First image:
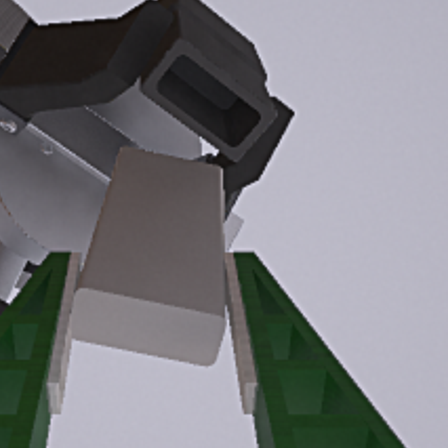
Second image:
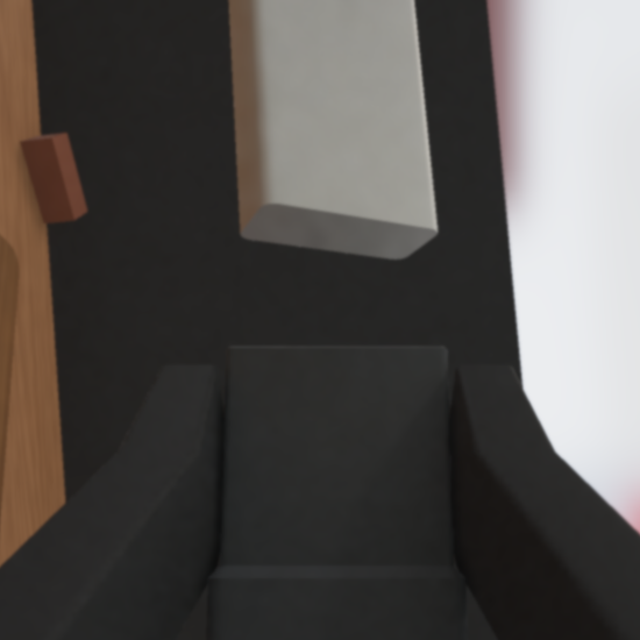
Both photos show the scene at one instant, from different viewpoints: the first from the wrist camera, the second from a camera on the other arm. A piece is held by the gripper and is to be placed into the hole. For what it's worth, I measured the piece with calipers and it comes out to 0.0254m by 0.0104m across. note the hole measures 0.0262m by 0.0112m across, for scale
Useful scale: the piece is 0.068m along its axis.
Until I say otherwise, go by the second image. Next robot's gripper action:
Tilt the piece's rear end 4° right, pivoting on its tip. Roll it 26° clockwise, as seen from its rear end. Shift the piece 0.6 mm left and 17.4 mm farther from the camera. Then guide it straight in.

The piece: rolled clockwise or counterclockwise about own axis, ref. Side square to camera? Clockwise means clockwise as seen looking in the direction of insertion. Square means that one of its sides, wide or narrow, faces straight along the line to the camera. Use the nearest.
Counterclockwise

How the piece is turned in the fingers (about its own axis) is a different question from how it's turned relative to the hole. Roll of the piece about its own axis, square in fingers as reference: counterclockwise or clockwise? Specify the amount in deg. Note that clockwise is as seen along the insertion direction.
11° clockwise
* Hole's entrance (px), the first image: [209, 102]
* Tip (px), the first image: [168, 176]
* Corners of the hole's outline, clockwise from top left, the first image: [181, 51], [264, 116], [234, 150], [152, 88]
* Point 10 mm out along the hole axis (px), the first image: [211, 115]
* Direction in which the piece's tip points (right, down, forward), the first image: [0.07, -0.49, 0.87]
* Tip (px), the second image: [340, 234]
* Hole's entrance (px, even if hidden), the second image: [336, 361]
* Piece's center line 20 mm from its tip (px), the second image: [330, 98]
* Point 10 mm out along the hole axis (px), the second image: [336, 299]
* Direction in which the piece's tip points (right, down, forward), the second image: [0.07, 0.98, -0.18]
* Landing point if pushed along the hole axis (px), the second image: [341, 323]
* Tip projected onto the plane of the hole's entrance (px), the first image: [167, 156]

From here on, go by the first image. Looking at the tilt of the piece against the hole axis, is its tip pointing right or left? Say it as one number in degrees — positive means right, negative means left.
4

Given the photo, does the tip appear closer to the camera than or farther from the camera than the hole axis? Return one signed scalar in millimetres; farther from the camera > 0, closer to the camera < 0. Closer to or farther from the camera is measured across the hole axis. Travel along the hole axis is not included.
12.7

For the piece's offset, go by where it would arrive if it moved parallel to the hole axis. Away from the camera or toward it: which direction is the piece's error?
Away from the camera.
